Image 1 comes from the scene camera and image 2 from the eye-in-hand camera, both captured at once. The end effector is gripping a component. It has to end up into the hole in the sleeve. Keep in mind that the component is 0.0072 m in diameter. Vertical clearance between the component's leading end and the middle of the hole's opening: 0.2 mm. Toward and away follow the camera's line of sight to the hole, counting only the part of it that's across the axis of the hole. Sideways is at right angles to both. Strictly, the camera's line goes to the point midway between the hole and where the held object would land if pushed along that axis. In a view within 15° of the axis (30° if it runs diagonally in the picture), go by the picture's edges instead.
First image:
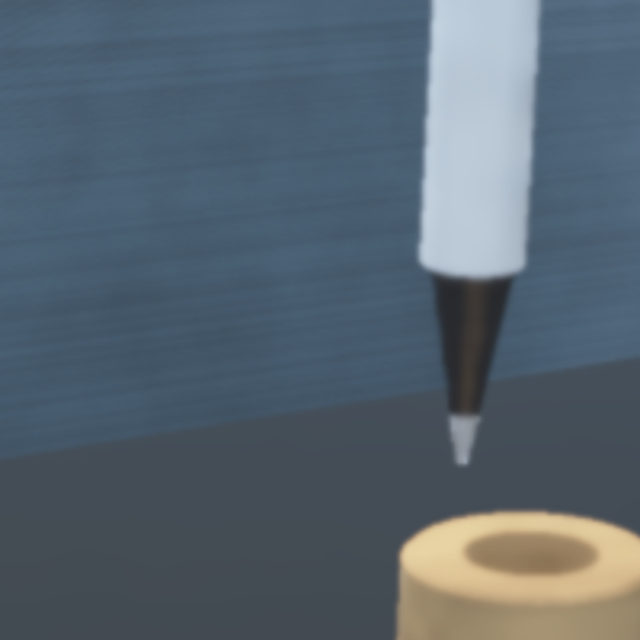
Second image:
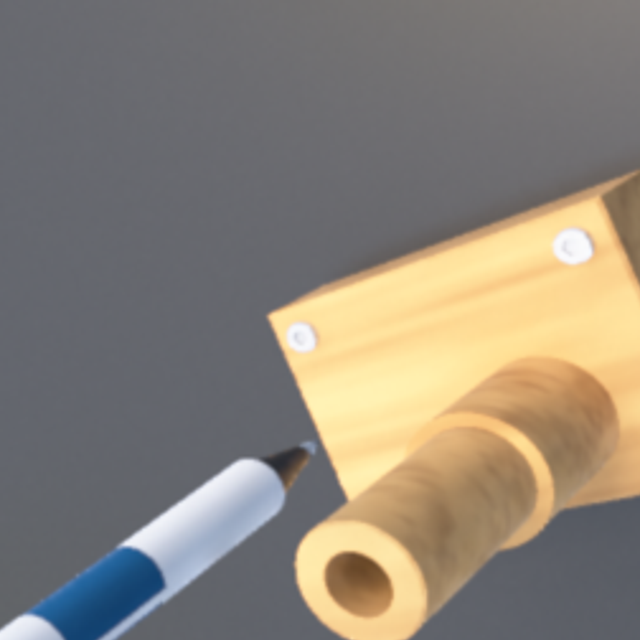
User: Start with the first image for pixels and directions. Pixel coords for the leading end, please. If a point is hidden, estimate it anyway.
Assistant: (461, 462)
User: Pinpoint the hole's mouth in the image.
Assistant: (531, 553)
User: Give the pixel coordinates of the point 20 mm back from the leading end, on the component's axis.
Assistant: (476, 190)
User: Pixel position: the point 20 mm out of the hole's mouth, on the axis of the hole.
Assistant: (547, 258)
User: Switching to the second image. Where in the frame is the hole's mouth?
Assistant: (357, 584)
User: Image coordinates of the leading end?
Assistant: (315, 443)
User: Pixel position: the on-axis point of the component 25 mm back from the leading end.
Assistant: (209, 523)
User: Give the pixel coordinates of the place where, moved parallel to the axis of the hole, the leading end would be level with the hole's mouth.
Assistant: (316, 442)
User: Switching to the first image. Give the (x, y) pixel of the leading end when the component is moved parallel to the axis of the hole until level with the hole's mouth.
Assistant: (461, 464)
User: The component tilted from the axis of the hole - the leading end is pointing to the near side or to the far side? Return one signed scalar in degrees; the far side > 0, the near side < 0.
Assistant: 2
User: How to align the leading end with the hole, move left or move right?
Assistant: Right
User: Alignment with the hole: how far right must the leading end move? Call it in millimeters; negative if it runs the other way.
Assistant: 5.0
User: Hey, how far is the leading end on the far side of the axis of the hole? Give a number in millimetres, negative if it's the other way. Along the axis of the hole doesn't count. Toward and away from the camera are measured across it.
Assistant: 18.1
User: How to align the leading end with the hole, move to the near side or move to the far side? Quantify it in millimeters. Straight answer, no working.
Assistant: 18.1 mm to the near side
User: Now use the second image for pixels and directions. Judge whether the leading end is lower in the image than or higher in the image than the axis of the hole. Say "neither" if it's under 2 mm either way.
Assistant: Higher
